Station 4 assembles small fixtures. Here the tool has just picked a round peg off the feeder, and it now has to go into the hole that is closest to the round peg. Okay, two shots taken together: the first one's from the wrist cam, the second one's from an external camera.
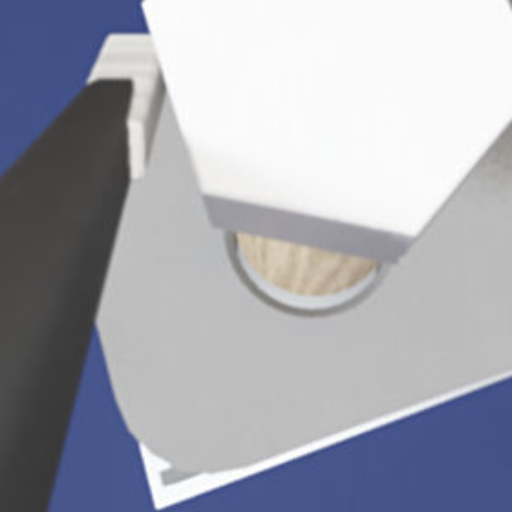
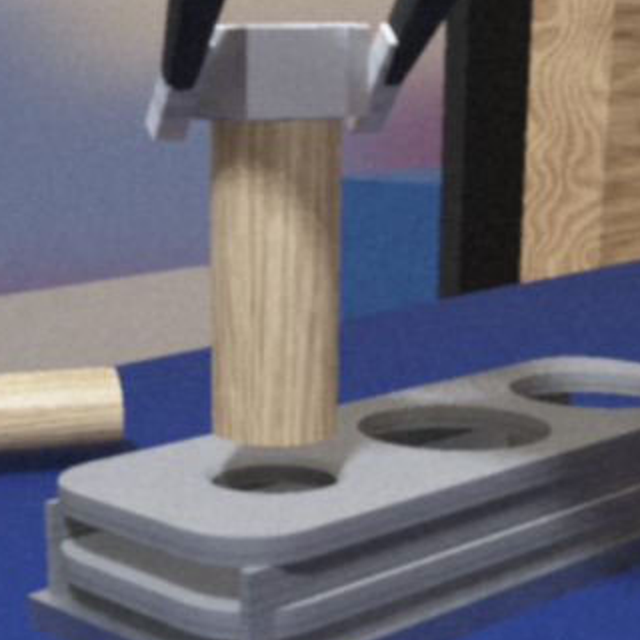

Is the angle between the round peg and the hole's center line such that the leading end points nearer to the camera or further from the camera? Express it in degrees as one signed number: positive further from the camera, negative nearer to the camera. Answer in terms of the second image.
+0.6
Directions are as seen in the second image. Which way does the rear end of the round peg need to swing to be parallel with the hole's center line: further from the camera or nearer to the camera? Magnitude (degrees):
further, 0.6 deg
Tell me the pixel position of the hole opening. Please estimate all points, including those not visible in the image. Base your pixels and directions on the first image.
[311, 225]
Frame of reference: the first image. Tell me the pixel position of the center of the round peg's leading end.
[313, 213]
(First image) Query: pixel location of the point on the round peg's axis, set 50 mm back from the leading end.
[323, 147]
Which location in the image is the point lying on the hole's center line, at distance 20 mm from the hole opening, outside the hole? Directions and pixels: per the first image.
[314, 204]
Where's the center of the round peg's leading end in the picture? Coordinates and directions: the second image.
[274, 429]
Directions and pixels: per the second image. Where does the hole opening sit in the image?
[274, 473]
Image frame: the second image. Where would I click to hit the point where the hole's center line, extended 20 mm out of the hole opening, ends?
[274, 396]
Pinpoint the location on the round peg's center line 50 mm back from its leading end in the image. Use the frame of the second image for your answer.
[275, 229]
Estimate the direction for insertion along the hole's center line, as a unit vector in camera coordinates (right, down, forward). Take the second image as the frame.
[0.02, 0.96, 0.29]
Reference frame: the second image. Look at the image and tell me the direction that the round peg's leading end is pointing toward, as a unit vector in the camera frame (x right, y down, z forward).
[0.01, 0.96, 0.30]
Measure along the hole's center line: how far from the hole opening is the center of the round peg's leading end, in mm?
11.5 mm
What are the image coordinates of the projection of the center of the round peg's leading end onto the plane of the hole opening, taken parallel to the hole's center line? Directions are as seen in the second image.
[274, 473]
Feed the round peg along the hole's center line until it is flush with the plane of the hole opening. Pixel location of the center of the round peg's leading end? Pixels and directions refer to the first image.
[311, 225]
